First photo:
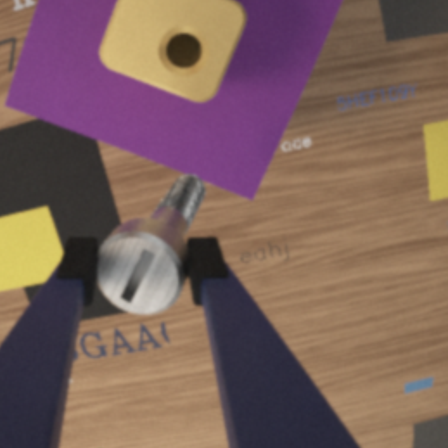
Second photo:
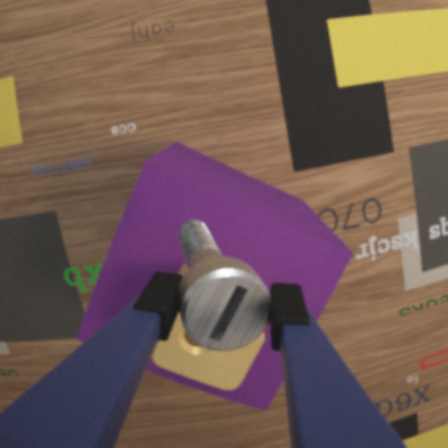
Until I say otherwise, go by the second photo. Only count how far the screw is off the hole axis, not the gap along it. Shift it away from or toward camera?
Away

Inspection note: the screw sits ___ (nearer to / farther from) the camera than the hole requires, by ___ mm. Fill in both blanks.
Nearer to, 40 mm

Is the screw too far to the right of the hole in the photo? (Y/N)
N

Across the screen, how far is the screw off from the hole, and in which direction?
6 mm to the left

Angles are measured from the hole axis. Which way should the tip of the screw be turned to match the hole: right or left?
Right
